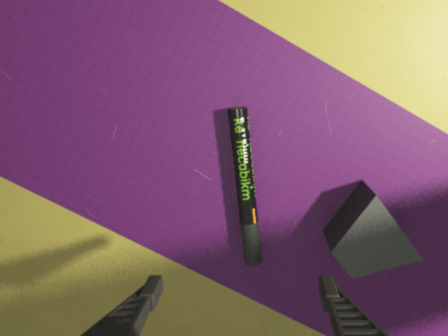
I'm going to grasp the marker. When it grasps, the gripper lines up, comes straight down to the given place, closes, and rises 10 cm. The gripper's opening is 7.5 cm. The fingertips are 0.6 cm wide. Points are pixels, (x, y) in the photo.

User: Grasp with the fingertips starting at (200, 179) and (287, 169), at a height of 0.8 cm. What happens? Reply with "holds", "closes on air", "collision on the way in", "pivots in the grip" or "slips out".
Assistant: holds
